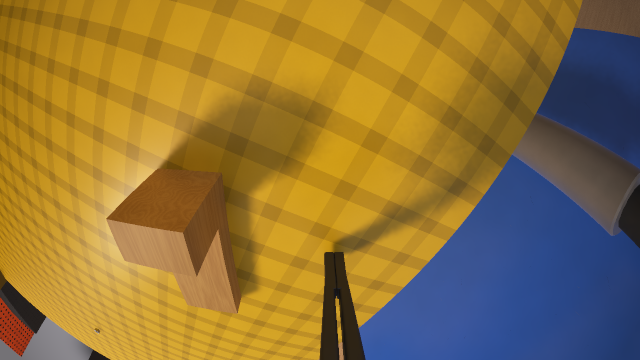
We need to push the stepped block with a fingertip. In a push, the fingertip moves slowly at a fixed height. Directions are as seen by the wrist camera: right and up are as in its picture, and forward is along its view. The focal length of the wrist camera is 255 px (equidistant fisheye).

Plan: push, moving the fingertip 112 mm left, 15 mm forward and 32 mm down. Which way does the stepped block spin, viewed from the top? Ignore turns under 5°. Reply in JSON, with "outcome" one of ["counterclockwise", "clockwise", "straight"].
{"outcome": "clockwise"}

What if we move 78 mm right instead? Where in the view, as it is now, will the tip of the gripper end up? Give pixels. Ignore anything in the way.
[447, 251]
